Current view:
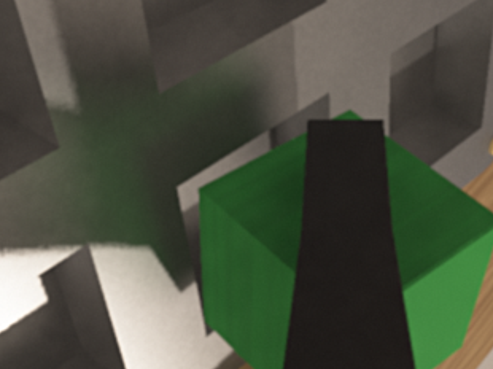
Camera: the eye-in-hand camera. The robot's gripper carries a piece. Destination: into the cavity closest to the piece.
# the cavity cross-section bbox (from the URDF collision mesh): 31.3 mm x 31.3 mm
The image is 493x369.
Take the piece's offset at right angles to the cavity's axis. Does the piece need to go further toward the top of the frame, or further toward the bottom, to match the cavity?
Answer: Further toward the bottom
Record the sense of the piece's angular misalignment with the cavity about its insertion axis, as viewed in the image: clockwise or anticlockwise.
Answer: clockwise
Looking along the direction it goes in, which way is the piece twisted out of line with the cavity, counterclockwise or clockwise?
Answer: It's twisted 2° clockwise out of line.
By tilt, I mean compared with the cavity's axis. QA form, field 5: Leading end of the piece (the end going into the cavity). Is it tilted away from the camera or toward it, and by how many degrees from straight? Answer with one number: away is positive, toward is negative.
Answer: -2°
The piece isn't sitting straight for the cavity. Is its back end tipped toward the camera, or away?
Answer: Away
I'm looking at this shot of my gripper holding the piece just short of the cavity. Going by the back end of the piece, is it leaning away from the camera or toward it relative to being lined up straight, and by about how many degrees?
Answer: Away from the camera, 2°
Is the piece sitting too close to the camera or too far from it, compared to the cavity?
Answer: Too close
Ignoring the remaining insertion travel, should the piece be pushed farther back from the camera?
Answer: Yes.
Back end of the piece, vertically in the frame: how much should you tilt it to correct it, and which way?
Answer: 8°, up
